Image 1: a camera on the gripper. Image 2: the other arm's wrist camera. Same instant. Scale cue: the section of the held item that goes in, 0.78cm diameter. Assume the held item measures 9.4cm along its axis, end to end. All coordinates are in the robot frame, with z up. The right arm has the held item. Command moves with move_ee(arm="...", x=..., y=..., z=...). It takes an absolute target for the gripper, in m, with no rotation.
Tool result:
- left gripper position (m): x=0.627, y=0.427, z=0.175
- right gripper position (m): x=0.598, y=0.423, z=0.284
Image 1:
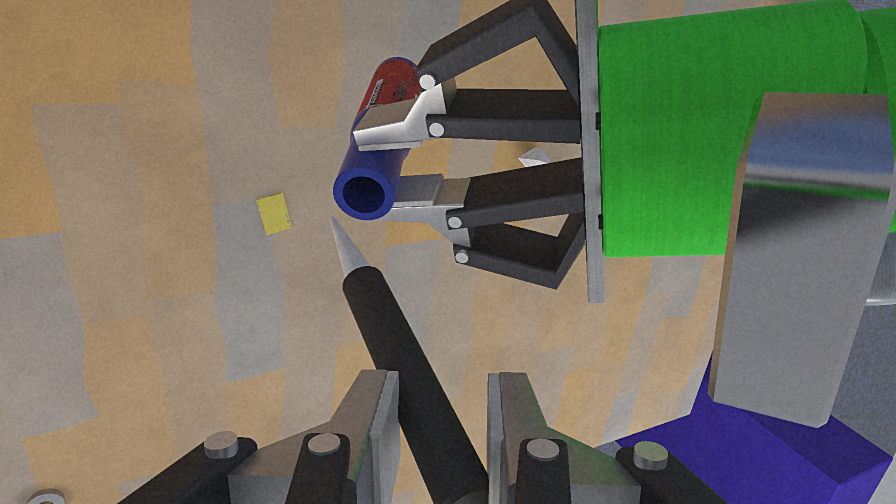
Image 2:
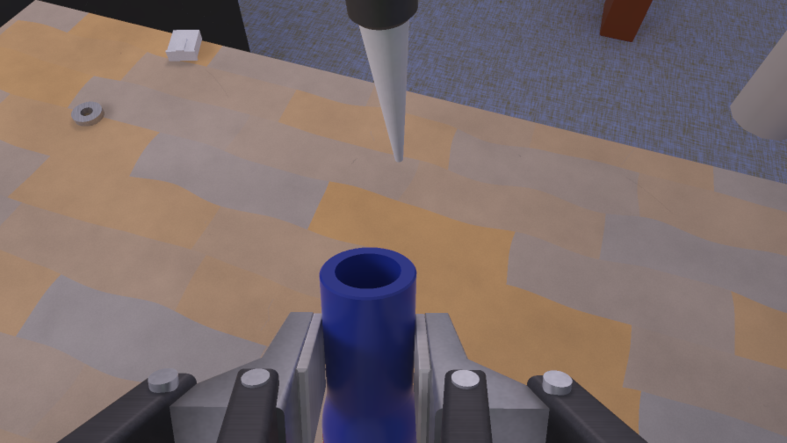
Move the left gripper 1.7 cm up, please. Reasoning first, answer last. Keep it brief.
Now at x=0.627, y=0.427, z=0.175
Move by x=0.000, y=0.000, z=0.017
x: 0.627 + 0.000 = 0.627
y: 0.427 + 0.000 = 0.427
z: 0.175 + 0.017 = 0.192
=> move_ee(arm="left", x=0.627, y=0.427, z=0.192)
